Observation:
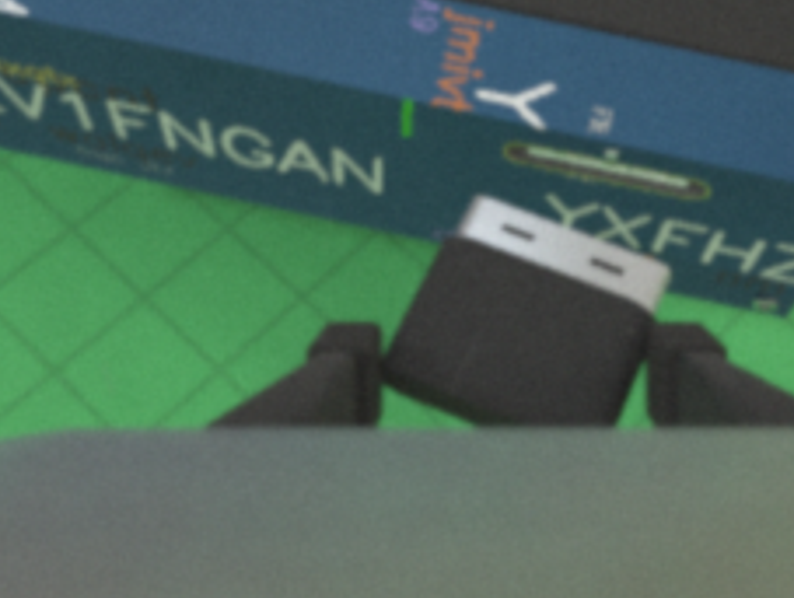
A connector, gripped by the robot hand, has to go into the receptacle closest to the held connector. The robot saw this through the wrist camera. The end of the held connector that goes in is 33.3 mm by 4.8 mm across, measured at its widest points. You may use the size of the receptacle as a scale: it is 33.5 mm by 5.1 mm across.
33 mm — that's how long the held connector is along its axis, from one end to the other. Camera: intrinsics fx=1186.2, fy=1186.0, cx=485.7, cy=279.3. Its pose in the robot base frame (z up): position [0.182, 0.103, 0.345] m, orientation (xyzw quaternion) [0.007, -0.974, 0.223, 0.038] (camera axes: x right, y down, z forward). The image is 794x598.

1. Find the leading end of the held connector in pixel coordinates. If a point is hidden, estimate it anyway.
[570, 236]

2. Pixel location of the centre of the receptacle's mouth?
[606, 171]

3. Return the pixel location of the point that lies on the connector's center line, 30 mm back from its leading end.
[494, 400]

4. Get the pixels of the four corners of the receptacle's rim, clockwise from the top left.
[510, 141], [708, 184], [700, 200], [507, 158]

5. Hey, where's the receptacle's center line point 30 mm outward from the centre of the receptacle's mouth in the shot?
[576, 336]

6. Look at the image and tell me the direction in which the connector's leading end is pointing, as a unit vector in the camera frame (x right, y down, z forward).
[0.40, -0.81, 0.43]

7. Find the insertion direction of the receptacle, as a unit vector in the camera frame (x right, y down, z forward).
[0.20, -0.88, 0.44]

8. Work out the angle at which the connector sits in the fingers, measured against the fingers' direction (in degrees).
57.3 degrees

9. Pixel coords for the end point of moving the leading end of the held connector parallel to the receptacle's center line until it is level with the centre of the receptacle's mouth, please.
[586, 157]

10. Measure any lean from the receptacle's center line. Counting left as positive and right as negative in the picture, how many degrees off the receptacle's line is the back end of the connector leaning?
12.3°

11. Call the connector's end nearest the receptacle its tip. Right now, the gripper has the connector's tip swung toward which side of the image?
Right

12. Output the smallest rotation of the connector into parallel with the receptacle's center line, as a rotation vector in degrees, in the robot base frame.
[0, 0, 12]

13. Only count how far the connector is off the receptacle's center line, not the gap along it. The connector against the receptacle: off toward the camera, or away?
toward the camera

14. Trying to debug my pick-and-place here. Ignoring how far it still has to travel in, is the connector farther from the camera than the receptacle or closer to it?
Closer

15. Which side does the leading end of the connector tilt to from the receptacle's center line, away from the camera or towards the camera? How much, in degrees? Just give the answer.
away, 0.9 degrees

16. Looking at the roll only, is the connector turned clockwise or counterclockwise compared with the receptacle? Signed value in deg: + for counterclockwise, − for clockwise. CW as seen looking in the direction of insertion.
+4.5

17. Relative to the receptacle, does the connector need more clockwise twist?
Yes.

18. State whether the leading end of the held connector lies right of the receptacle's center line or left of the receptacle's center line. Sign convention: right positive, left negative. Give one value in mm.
-3.6

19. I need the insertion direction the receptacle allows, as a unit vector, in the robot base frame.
[-0.20, -0.98, 0.00]

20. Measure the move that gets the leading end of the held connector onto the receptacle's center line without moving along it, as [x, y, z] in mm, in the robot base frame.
[-3.7, 0.8, -2.7]
